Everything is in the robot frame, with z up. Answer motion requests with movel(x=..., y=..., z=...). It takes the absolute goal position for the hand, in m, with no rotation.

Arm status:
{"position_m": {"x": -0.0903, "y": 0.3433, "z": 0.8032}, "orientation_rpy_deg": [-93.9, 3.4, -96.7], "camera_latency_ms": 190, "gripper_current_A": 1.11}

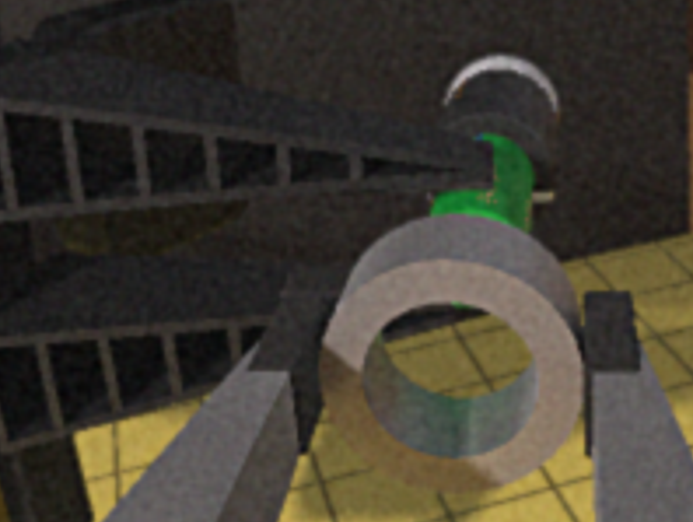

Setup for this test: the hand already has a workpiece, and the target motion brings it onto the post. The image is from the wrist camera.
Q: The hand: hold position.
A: movel(x=-0.0903, y=0.3433, z=0.8032)
